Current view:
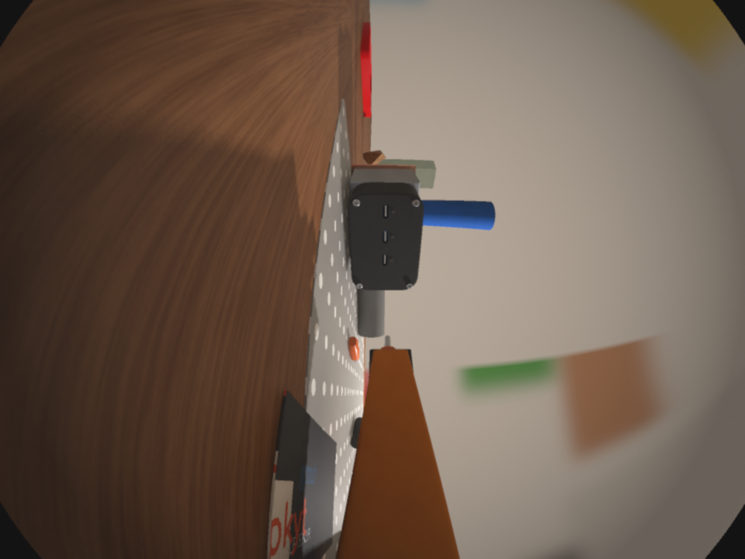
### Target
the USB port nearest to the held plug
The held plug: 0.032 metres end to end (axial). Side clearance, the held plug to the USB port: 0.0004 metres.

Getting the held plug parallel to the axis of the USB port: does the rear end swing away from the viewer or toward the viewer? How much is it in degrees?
Hard to tell from this view: probably between 27° toward and 9° away. A closer look or another angle would help.
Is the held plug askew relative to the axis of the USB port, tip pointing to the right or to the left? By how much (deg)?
Hard to tell from this view: somewhere between 15° left and 21° right. I'd look again from closer, or from another side.
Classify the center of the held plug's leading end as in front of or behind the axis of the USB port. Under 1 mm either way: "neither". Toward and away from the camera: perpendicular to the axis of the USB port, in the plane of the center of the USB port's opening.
neither
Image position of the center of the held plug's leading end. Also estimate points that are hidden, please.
[387, 341]
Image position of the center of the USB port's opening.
[384, 260]
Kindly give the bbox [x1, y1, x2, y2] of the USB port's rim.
[382, 254, 387, 265]
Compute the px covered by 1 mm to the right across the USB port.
1.5
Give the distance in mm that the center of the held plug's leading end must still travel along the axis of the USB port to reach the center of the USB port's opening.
70.0 mm
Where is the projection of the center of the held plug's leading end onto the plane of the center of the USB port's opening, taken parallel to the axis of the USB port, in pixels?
[384, 259]
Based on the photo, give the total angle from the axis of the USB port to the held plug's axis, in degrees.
1°
